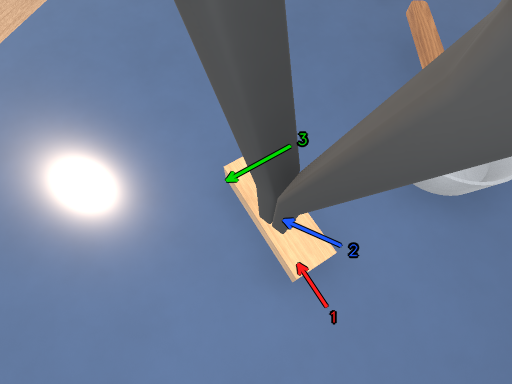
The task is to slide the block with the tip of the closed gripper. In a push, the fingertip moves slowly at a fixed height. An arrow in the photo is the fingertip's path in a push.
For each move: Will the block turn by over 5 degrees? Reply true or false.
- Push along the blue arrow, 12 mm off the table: true
